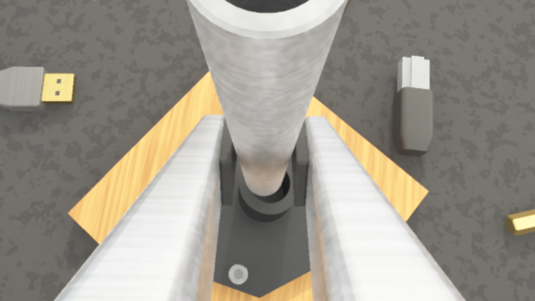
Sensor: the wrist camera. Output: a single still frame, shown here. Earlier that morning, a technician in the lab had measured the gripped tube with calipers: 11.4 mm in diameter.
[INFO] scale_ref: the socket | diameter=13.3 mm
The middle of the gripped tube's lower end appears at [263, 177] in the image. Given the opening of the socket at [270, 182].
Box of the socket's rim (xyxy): [250, 163, 290, 203]
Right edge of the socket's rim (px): [290, 183]
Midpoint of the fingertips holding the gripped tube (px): [264, 134]
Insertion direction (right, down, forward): [-0.05, 0.32, 0.95]
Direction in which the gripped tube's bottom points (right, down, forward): [0.01, 0.25, 0.97]
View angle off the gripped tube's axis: 6°
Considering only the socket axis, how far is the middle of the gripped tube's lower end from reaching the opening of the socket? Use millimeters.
Hard to tell when looking along the axis: probably 6 to 24 mm. A look from the side would settle it.
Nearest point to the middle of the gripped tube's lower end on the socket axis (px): [273, 176]
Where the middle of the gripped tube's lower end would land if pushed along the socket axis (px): [261, 183]
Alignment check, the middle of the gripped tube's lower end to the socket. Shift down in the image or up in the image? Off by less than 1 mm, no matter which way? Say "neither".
neither
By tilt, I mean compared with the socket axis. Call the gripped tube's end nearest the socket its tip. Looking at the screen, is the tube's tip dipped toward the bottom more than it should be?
No
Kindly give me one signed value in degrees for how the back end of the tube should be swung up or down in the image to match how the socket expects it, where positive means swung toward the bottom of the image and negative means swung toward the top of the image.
-5°
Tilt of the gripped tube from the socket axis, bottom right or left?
Right
